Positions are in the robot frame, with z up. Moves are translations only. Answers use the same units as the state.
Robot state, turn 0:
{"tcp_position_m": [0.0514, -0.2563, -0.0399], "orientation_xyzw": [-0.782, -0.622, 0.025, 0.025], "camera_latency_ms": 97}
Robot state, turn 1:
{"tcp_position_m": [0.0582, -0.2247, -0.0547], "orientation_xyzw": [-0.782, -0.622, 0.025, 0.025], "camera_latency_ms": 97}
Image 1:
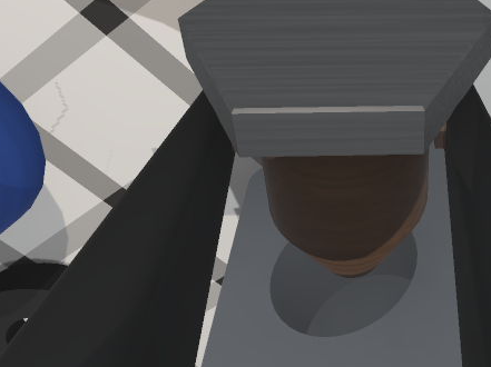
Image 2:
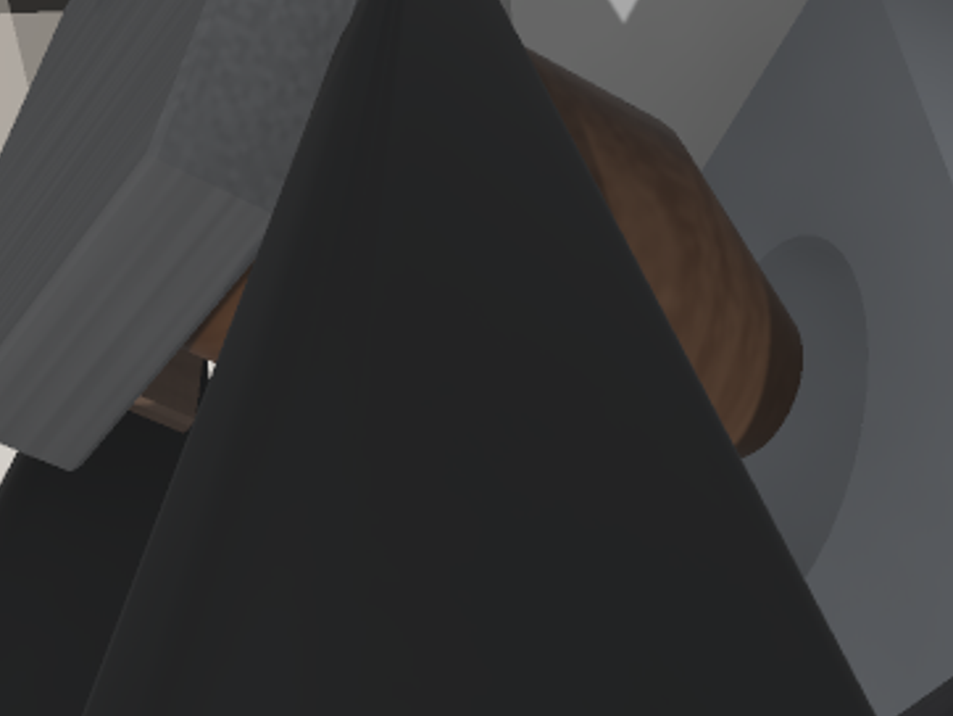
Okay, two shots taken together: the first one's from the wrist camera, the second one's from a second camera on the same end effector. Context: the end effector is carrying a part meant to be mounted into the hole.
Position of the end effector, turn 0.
[0.0514, -0.2563, -0.0399]
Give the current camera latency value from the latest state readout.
97 ms
